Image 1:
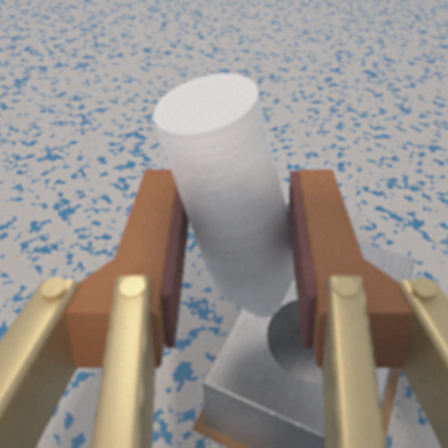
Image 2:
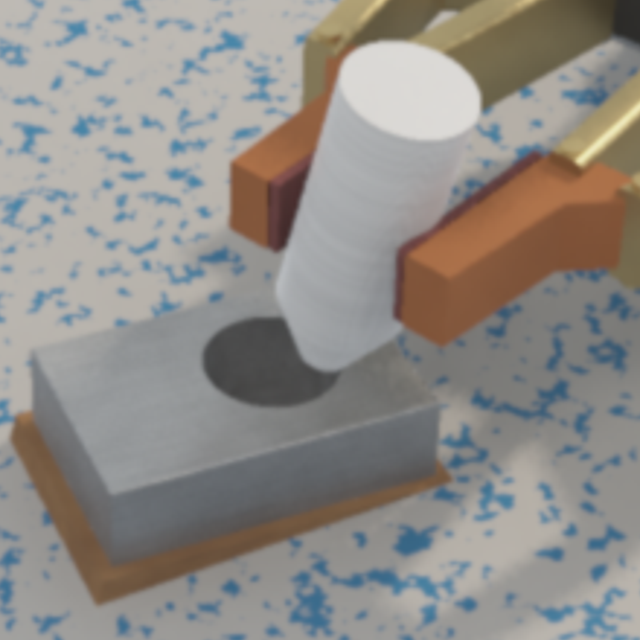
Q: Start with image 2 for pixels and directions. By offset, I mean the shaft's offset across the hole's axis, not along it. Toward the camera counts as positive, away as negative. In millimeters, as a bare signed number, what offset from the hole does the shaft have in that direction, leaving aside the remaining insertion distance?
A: 10.2

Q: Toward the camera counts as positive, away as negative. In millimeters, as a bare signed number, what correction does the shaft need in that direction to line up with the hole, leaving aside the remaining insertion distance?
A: -10.2

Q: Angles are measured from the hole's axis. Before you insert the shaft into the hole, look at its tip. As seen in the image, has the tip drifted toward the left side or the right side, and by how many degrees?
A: The left side, 11 degrees

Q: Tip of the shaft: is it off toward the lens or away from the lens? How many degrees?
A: Away from the lens, 7°

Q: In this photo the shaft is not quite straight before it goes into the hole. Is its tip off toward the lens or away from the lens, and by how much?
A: Away from the lens, 7°

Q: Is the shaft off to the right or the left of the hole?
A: It's off to the right.
